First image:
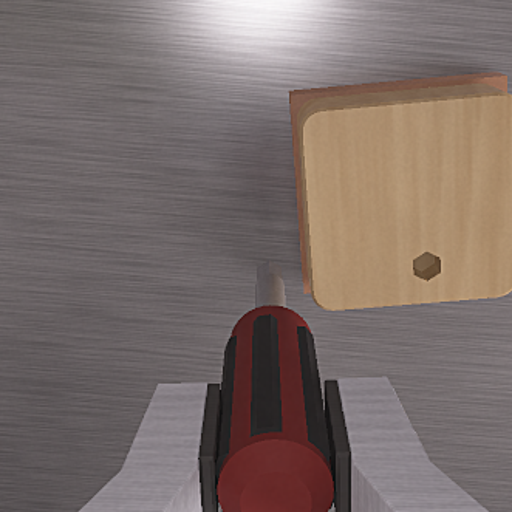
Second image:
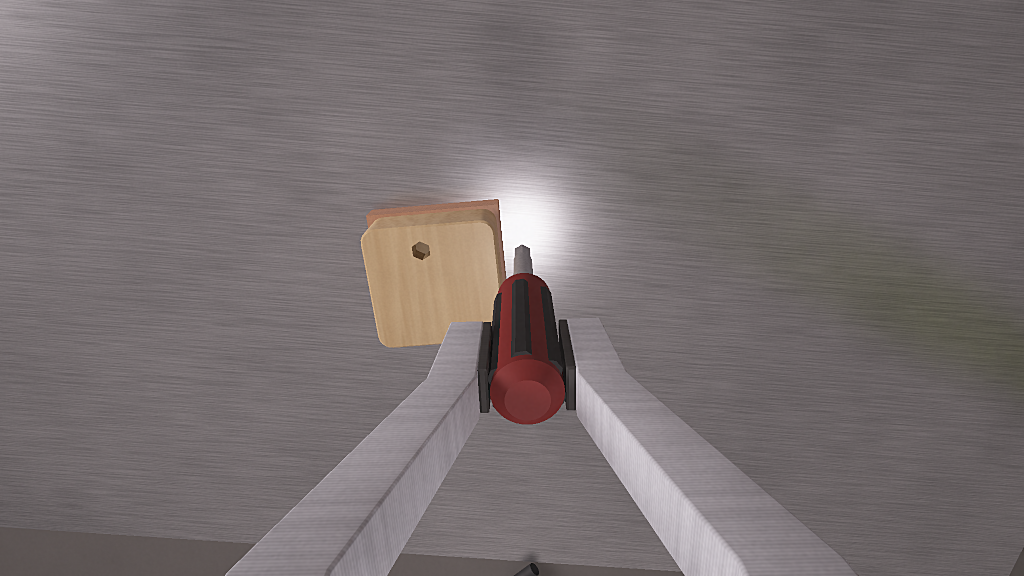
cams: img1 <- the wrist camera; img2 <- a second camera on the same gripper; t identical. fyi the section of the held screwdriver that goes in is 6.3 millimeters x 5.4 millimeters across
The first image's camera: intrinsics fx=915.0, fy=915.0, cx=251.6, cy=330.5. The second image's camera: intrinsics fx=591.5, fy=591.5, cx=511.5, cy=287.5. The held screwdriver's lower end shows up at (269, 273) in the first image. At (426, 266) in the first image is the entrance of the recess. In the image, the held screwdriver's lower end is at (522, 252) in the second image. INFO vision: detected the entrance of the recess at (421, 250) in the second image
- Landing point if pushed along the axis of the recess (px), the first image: (269, 268)
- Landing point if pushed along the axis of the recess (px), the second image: (522, 249)
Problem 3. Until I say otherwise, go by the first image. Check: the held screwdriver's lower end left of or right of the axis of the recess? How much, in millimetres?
Left, 34.6 mm
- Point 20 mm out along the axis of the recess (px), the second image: (411, 269)
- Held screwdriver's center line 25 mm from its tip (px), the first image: (270, 310)
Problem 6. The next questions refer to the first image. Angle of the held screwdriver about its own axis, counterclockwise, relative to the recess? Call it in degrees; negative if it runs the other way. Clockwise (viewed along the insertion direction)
-3
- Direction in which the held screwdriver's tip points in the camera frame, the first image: [0.01, -0.36, 0.93]
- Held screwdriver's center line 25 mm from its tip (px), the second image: (523, 276)
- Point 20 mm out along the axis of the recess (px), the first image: (443, 294)
